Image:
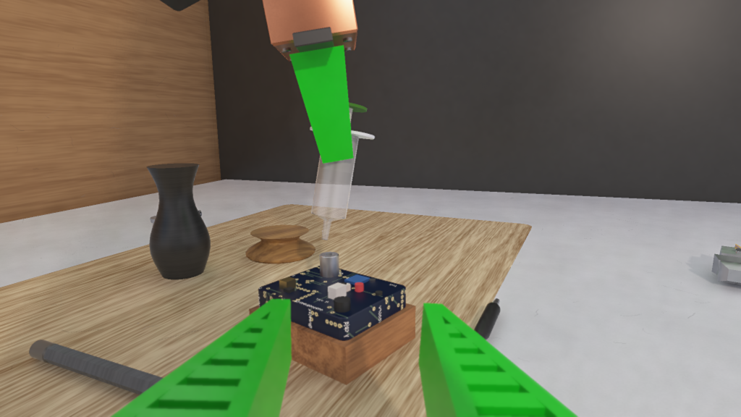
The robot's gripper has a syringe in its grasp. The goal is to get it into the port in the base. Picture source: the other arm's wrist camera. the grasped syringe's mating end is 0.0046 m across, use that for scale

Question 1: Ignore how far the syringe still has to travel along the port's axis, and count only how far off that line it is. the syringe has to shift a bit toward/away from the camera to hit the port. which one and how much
toward, 4.9 mm
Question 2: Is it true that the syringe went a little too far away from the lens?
Yes
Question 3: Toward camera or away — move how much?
4.9 mm toward the camera.
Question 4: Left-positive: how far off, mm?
2.3 mm
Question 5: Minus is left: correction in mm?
2.3 mm
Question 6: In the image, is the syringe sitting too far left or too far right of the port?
Left
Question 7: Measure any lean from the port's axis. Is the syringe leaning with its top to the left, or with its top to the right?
Top to the right
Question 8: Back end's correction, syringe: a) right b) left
b
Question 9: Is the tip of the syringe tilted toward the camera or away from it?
toward
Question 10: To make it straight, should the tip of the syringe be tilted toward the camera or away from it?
The tip should be tilted 6° away from the camera.
